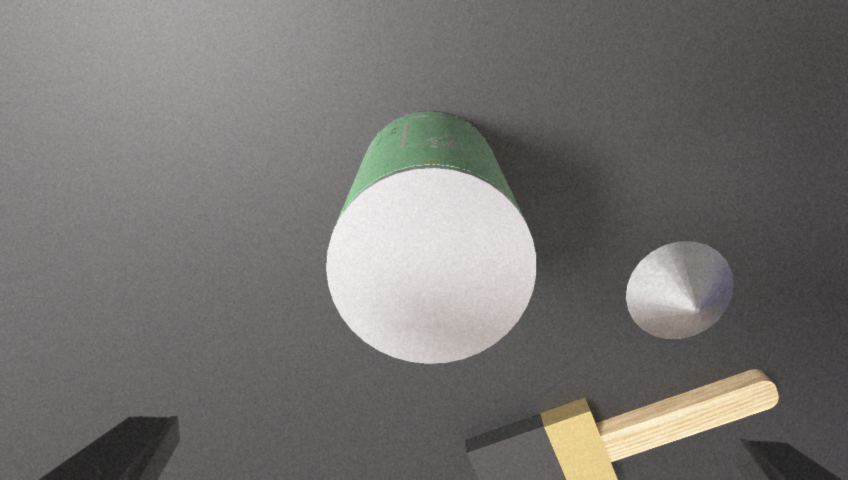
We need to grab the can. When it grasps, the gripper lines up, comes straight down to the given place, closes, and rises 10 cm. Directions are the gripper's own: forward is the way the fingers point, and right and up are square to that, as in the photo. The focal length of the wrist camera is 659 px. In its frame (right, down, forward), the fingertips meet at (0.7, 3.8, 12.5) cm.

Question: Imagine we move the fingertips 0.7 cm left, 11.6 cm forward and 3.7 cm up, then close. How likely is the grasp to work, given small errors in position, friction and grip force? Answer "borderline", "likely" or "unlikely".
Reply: unlikely

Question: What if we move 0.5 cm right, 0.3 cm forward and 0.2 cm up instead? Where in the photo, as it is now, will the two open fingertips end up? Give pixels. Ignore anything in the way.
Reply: (210, 410) and (754, 432)

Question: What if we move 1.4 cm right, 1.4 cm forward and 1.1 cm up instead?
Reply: (269, 346) and (783, 367)
